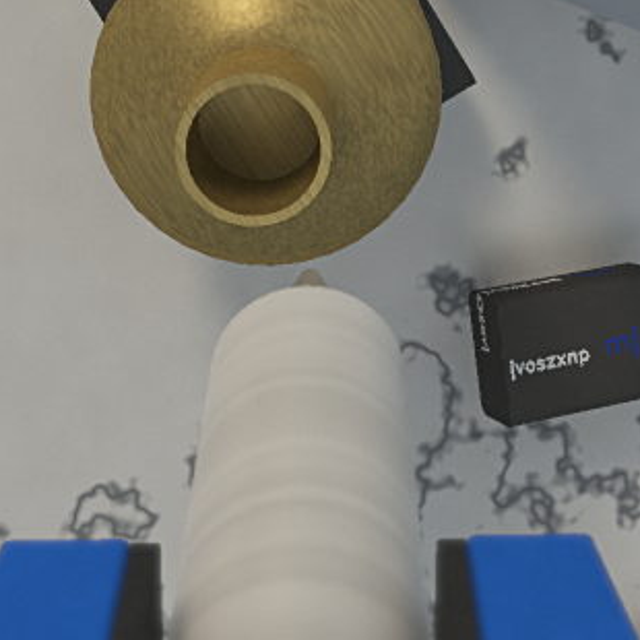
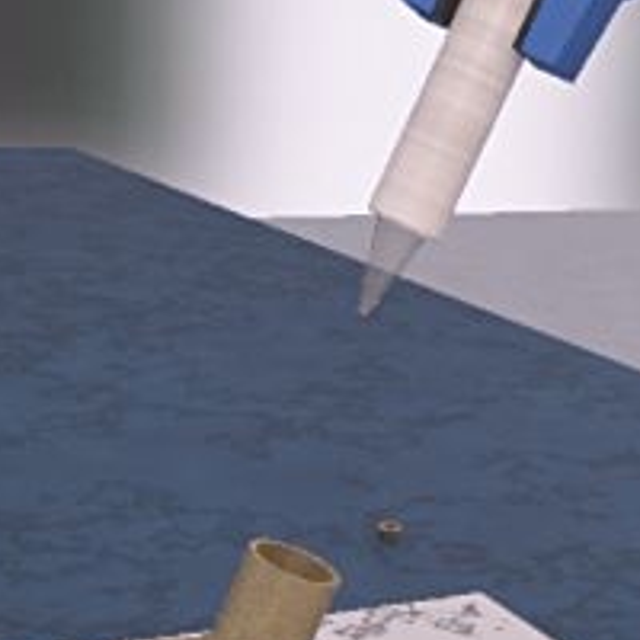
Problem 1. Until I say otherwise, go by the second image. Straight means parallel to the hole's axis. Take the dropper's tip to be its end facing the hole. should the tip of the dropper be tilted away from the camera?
yes

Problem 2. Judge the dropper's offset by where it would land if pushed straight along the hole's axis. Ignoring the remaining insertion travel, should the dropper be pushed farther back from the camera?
No.

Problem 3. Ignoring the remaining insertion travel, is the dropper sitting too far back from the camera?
Yes.

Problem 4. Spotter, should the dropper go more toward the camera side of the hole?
Yes

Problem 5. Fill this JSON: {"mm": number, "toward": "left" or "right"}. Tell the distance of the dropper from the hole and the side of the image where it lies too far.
{"mm": 8, "toward": "left"}

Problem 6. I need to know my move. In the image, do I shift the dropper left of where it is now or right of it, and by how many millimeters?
Right of it, 8 mm

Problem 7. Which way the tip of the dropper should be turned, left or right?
It should be turned to the right.
